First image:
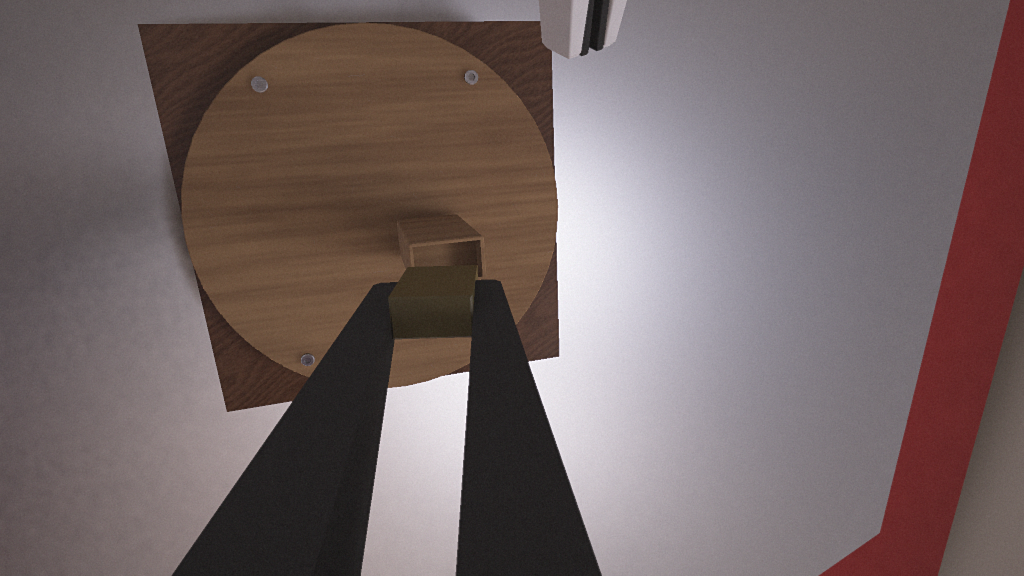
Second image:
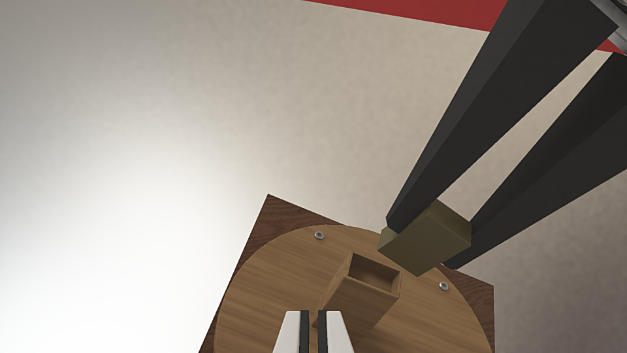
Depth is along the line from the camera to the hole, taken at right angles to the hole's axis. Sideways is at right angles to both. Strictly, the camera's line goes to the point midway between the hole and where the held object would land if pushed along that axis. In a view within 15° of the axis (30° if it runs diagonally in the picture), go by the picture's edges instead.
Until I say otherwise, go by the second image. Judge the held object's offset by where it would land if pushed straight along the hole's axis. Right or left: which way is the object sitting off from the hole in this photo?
right

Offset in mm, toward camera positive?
-4.1 mm

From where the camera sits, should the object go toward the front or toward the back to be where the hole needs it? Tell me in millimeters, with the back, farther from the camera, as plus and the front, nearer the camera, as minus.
-4.1 mm

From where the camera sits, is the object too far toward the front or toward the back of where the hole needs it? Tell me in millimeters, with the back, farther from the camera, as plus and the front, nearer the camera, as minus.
+4.1 mm

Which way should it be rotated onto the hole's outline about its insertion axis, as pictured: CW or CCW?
CCW

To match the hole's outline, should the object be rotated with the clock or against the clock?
against

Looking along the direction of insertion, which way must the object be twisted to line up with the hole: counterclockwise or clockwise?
counterclockwise

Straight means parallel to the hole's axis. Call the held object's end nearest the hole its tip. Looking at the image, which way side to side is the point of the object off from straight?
Left

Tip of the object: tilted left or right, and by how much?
Left by 14°
